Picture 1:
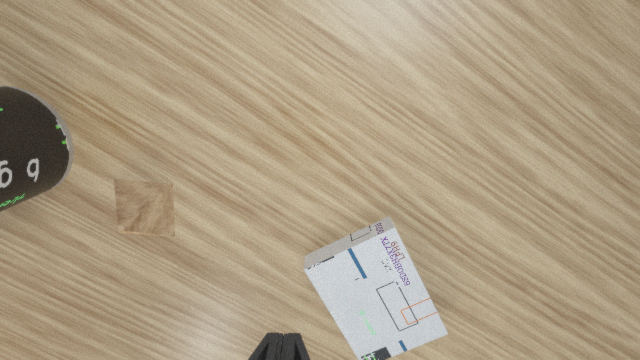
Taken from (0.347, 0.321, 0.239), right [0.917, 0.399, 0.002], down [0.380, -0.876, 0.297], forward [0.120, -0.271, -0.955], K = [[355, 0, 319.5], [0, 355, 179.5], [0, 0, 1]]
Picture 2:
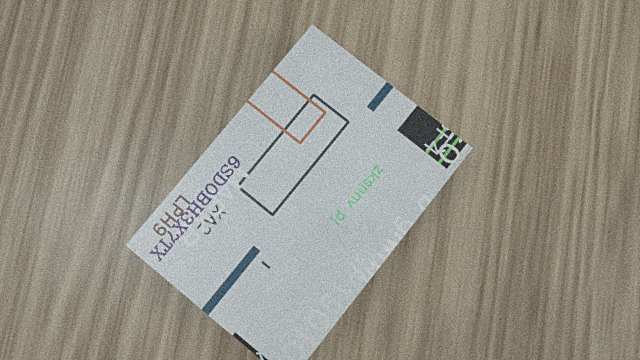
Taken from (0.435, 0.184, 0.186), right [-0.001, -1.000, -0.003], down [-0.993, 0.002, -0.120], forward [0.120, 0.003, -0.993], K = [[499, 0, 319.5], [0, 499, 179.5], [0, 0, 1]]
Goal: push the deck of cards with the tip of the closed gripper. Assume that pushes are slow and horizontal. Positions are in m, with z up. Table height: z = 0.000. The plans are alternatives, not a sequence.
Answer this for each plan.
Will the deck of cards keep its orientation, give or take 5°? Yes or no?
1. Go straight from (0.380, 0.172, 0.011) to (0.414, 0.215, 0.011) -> No
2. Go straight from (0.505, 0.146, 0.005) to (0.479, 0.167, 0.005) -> Yes
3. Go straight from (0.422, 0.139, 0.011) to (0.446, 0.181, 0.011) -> Yes
